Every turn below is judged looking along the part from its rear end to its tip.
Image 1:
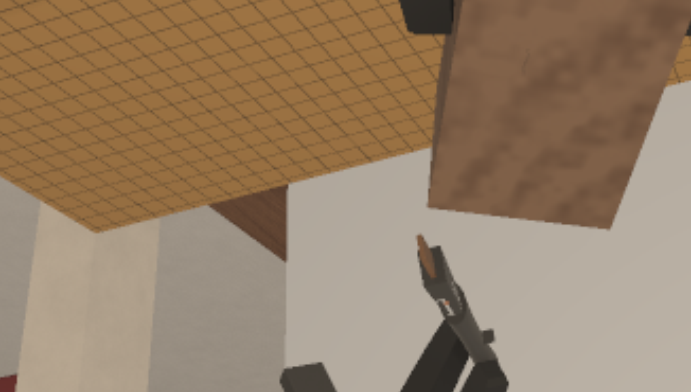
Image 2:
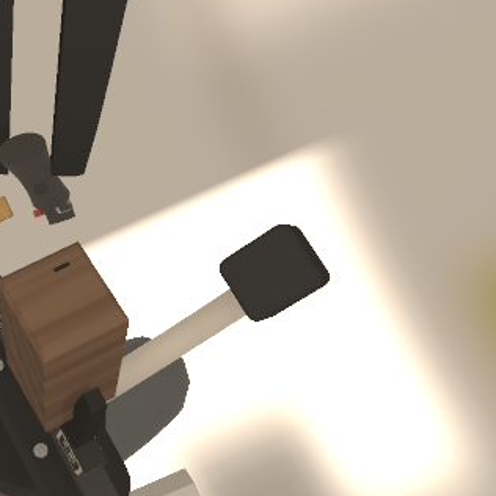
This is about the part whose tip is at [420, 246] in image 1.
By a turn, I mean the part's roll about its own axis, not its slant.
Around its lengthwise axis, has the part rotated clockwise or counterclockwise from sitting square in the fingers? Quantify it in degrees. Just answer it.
18° counterclockwise
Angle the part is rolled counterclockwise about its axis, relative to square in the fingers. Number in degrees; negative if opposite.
18
